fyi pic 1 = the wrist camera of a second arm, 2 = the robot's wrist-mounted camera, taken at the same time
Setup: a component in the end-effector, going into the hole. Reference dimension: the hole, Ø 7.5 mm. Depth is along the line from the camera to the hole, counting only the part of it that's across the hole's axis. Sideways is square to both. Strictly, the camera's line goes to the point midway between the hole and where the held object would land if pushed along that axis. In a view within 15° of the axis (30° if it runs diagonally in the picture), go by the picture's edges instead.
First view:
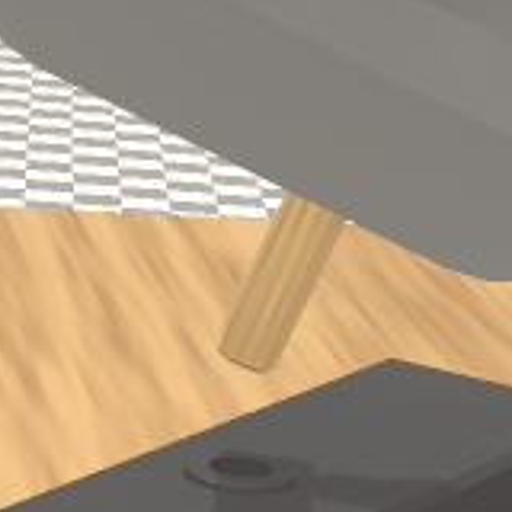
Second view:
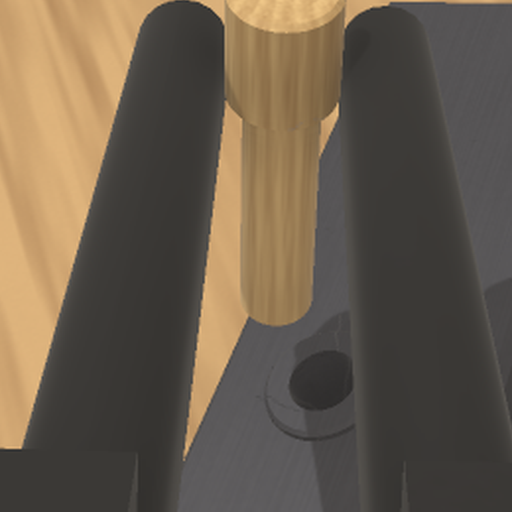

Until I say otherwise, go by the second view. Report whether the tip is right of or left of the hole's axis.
Left

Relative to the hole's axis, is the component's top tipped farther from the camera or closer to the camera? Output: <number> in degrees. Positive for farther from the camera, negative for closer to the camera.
-8

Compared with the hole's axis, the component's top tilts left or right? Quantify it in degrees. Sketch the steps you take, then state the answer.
Tip at (275, 300)
30 mm back along its center line: (282, 84)
If it were straight, that would be at (173, 88)
The difference has a component of 99.5 px right
At about 11.13 px/mm, that's 99.5 / 11.13 = 8.9 mm
Its top leans asin(8.9 / 30) = 17° that way, so its tip points left
=> Right, 17°

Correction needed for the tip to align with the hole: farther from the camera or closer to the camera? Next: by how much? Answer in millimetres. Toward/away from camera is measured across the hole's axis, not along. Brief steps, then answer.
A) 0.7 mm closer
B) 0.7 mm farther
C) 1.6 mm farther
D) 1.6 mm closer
The second view: tip at (275, 300), hole at (322, 380)
The first view: tip at (242, 358), hole at (241, 467)
Let g be the gap along the axis, d the offset away from the second view's camera, and s the offset to the right in the second view
s ≈ -0.8 mm
In the second view it looks 9.0 mm out along the axis: 0.65 g + 0.76 d = 9.0
In the first view it looks 11.9 mm out along the axis: 0.96 g + 0.29 d + 0.07 s = 11.9
Solving: g = 12.0 mm, d = 1.6 mm
=> D
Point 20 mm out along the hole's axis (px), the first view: (260, 291)
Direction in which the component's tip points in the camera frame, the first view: [-0.38, 0.81, 0.44]
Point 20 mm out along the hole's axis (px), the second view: (262, 254)
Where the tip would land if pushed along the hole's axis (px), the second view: (311, 373)
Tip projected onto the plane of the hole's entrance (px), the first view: (231, 462)

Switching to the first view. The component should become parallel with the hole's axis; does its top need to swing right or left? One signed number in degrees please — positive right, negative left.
-19

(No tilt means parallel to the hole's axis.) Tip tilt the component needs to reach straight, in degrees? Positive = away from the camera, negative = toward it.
-4°

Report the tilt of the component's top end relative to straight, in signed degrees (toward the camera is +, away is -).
+4°
